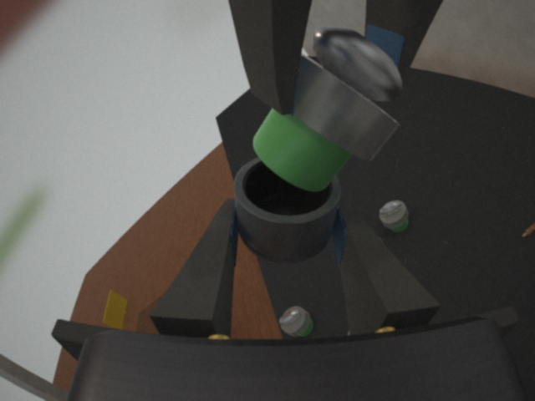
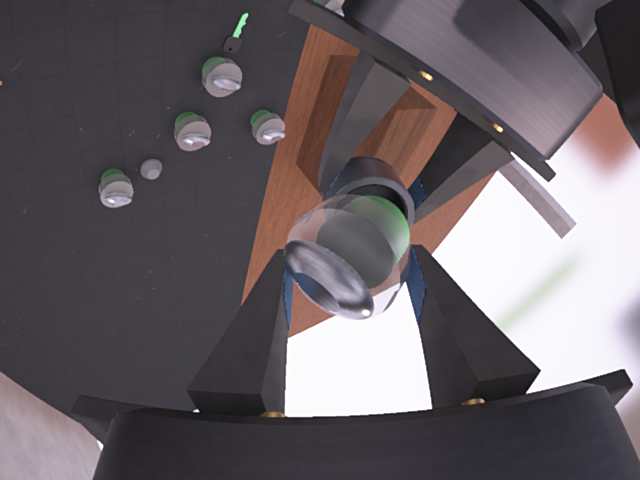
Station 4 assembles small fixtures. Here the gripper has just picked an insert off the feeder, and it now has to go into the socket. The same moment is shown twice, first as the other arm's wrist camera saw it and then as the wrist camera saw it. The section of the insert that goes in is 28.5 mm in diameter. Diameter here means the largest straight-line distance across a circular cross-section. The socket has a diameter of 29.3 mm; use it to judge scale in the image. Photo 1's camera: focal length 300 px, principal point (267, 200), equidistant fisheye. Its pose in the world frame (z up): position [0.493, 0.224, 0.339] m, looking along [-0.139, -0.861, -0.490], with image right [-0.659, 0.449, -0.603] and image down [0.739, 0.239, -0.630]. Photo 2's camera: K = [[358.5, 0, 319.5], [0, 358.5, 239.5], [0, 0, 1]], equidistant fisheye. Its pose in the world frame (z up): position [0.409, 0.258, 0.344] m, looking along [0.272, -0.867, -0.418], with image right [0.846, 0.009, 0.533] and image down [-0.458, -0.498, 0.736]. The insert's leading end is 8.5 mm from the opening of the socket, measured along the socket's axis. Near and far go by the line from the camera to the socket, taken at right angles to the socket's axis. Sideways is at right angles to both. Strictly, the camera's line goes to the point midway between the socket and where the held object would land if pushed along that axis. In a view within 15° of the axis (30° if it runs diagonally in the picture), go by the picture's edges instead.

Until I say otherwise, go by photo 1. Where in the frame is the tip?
(289, 163)

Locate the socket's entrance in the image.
(287, 182)

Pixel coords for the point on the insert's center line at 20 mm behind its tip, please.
(324, 113)

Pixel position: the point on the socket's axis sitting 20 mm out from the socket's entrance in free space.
(290, 132)

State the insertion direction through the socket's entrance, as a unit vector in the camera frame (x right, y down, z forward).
[0.00, 0.71, 0.70]

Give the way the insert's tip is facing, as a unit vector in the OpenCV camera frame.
[-0.52, 0.72, 0.47]

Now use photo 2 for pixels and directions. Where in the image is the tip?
(375, 229)

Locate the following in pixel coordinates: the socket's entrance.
(371, 218)

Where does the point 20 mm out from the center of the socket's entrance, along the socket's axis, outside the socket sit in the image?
(381, 247)

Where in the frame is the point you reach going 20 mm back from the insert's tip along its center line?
(354, 252)

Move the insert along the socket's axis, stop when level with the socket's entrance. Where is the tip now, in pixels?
(371, 218)

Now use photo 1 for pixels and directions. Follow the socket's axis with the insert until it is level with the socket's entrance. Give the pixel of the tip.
(288, 183)

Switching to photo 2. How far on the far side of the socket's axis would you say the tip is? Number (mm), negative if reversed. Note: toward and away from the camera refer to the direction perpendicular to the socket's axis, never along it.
-0.3

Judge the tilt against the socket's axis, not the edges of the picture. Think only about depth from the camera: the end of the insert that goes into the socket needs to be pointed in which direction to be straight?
Toward the camera

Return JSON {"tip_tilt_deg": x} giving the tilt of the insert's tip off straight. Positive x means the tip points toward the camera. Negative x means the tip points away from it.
{"tip_tilt_deg": -19}

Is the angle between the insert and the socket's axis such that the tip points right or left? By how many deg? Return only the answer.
28° right

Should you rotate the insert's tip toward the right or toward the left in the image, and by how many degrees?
Toward the left, 28°

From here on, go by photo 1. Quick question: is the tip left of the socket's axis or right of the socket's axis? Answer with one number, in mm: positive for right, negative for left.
0.2
